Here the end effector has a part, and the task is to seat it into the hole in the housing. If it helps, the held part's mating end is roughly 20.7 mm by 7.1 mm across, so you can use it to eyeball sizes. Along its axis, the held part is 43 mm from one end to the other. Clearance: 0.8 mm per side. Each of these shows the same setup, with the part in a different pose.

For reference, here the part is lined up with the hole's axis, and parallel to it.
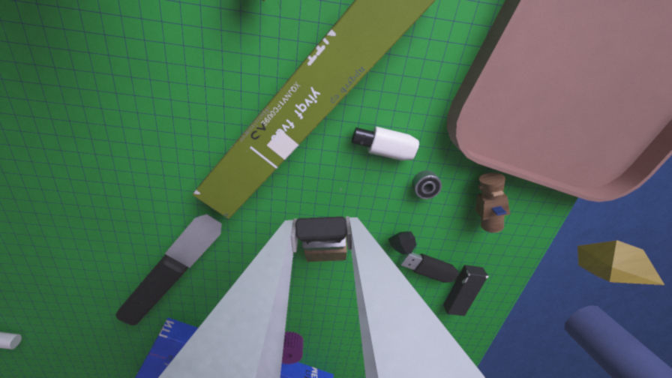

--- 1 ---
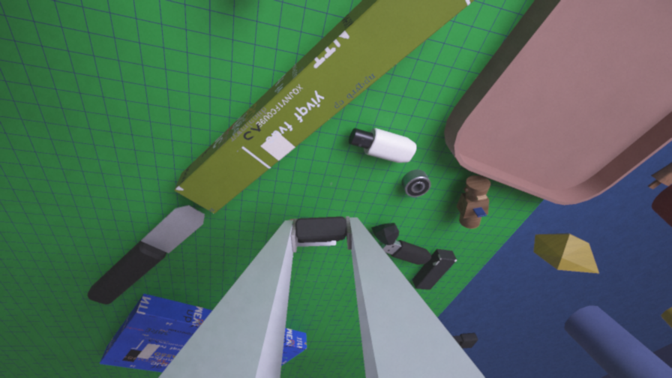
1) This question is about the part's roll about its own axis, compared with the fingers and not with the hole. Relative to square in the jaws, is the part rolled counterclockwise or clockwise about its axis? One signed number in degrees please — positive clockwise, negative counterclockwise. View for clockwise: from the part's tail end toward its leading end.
0

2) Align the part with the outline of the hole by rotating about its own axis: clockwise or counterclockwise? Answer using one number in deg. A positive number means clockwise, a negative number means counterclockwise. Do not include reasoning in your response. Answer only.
1

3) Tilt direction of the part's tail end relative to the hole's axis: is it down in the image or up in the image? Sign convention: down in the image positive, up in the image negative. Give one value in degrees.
-12

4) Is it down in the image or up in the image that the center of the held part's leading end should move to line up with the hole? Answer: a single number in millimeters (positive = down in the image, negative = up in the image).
0.1

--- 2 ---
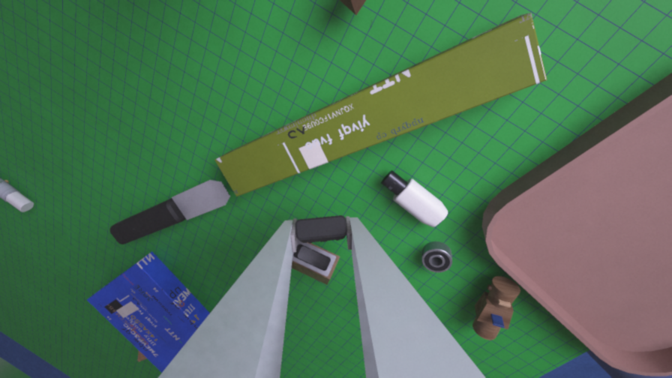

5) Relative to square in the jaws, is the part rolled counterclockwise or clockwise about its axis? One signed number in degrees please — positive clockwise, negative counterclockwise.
-3

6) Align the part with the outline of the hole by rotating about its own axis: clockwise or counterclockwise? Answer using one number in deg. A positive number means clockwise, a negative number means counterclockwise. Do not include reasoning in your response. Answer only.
30

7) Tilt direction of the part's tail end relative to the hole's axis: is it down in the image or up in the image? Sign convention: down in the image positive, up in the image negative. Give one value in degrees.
0

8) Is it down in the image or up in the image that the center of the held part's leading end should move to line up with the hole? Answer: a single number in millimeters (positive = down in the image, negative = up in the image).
12.7

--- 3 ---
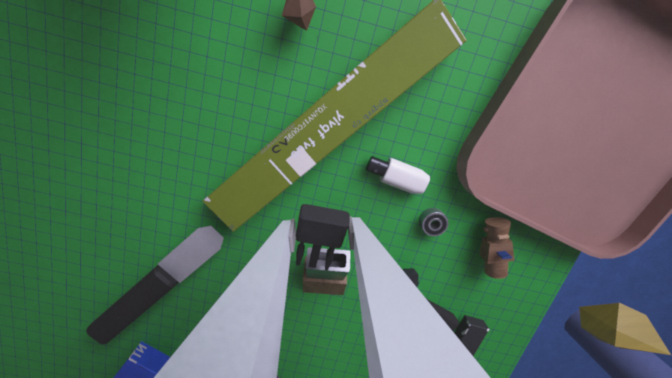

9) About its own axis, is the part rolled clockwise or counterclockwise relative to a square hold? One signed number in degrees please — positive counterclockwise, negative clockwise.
-6

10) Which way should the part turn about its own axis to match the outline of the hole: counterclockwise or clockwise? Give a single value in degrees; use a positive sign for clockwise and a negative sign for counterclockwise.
-3

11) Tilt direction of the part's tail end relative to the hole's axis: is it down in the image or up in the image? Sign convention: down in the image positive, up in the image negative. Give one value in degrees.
-21

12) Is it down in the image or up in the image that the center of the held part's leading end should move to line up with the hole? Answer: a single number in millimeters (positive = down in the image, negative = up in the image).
-3.7

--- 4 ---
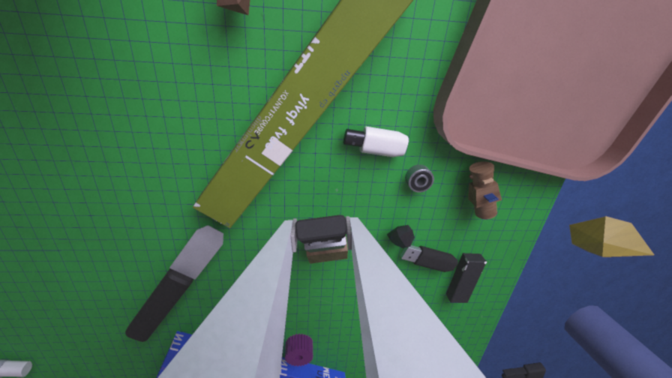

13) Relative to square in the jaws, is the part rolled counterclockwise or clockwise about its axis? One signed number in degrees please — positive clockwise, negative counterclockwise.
-5

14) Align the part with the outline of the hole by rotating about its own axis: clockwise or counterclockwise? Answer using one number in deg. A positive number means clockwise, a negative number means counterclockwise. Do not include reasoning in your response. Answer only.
0

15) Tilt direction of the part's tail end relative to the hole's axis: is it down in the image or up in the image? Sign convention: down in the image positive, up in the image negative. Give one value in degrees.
0

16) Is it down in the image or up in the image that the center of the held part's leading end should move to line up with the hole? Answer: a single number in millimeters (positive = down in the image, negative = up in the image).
-0.2

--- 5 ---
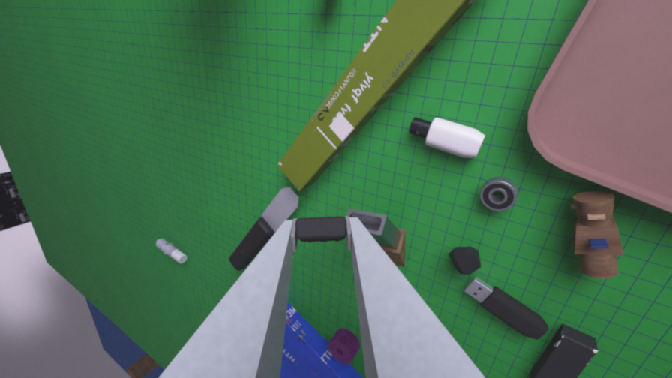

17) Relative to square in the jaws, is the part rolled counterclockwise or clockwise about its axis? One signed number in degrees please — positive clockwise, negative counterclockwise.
0

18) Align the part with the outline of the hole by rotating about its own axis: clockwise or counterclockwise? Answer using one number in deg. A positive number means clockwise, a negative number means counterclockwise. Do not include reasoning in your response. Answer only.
20

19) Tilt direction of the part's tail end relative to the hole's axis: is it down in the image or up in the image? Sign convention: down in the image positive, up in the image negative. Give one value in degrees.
12

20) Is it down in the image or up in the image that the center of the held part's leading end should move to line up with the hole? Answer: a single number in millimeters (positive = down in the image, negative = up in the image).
-9.7
